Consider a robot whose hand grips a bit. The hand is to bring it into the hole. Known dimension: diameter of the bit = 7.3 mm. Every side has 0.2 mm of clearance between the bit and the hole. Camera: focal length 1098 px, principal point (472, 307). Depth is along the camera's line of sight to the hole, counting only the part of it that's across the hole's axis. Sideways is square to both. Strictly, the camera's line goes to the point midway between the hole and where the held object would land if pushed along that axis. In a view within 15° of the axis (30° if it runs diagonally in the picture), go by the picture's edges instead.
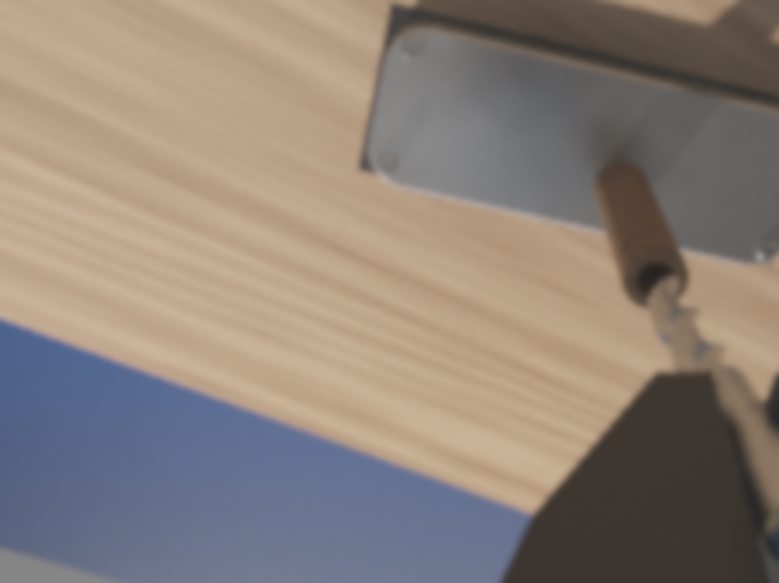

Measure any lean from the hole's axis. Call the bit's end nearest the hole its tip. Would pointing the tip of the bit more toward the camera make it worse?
No

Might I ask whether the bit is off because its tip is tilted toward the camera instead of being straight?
No

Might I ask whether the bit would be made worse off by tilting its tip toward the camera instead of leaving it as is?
No

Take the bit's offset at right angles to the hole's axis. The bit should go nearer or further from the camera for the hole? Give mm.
Further, 11 mm.

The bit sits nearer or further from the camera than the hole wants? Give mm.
Nearer, 11 mm.
